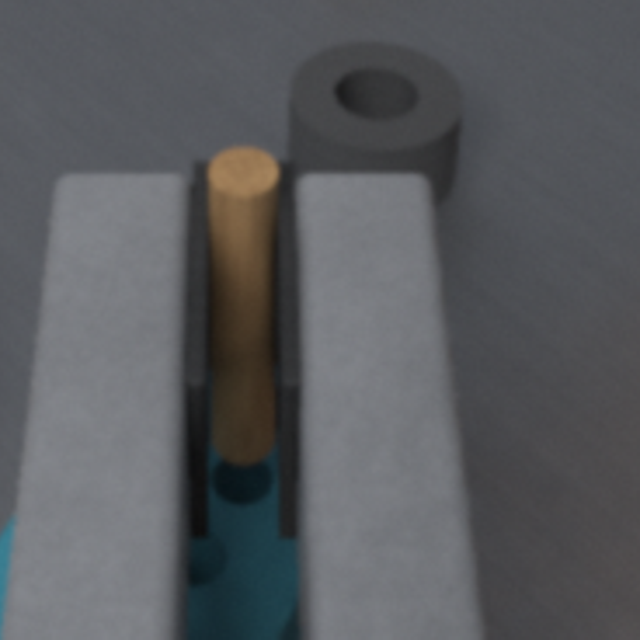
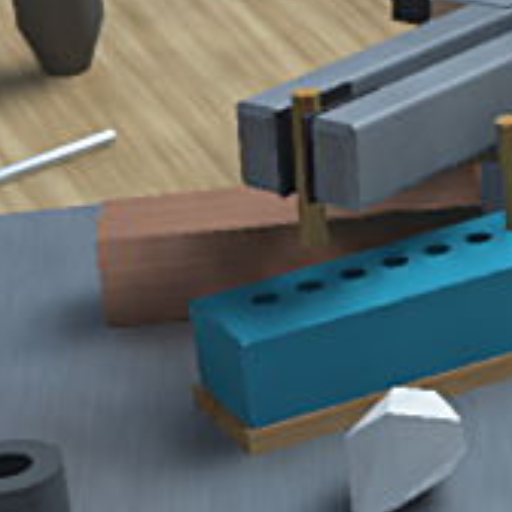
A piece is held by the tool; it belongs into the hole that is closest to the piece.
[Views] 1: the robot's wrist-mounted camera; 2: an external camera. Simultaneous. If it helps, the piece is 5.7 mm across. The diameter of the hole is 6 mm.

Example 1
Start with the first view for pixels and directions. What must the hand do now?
Tilt the piece's top 4° farther from the camera, pivoting on its tip. Move the piece 0.0029 m farther from the camera. Then push it straight in.
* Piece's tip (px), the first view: (243,438)
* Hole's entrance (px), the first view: (241,479)
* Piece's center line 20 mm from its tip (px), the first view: (243,284)
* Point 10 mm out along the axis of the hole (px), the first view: (244,404)
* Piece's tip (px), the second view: (313,243)
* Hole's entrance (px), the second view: (309,286)
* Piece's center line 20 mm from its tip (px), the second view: (308,152)
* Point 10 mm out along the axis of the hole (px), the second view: (303,242)
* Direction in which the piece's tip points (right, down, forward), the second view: [0.05, 0.92, 0.39]
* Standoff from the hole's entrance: 0.0087 m
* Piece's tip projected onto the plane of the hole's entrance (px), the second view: (318,281)
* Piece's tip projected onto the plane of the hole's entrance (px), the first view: (241,504)

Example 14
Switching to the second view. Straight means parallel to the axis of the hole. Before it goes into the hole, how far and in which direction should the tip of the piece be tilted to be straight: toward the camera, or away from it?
2° away from the camera
